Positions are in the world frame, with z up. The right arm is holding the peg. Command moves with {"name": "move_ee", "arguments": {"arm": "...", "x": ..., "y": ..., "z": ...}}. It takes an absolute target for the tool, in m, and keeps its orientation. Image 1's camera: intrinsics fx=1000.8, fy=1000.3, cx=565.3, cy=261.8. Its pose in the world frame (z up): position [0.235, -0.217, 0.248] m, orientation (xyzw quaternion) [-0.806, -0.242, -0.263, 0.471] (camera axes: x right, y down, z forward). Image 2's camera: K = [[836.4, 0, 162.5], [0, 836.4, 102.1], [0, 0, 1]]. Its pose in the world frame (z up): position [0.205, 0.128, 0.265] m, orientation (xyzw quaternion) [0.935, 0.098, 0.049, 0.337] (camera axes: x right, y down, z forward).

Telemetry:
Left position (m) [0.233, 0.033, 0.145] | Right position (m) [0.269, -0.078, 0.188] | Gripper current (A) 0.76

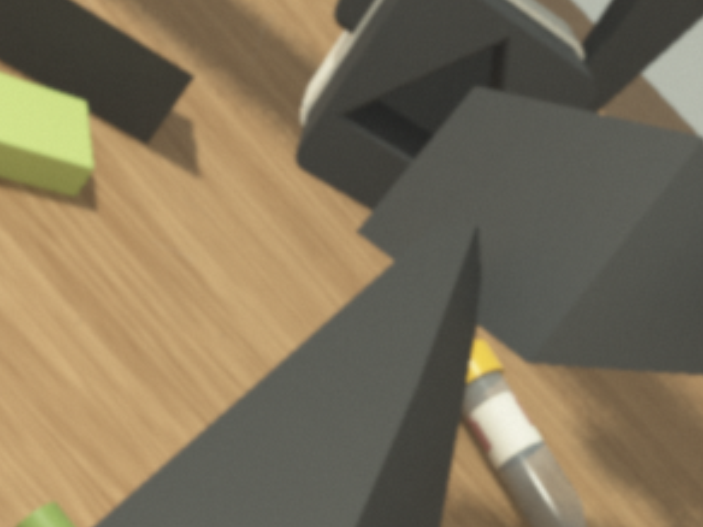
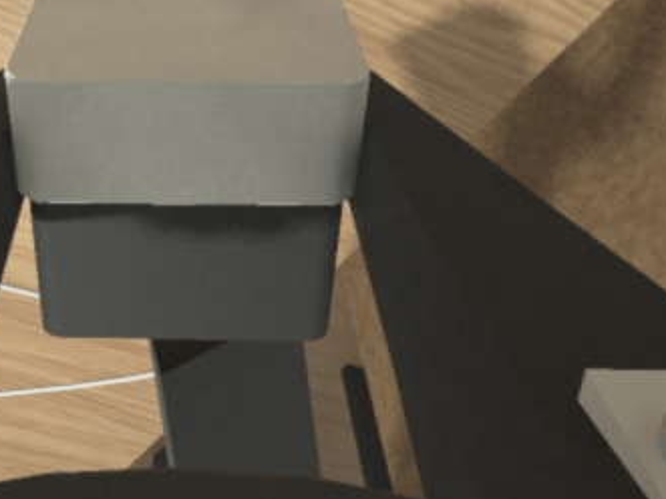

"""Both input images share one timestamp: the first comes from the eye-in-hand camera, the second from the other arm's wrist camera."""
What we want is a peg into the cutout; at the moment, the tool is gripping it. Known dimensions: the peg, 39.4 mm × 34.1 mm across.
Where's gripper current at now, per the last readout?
0.76 A
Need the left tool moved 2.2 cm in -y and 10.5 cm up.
{"name": "move_ee", "arguments": {"arm": "left", "x": 0.233, "y": 0.011, "z": 0.250}}
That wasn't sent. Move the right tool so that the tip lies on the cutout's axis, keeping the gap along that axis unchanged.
{"name": "move_ee", "arguments": {"arm": "right", "x": 0.265, "y": -0.078, "z": 0.192}}
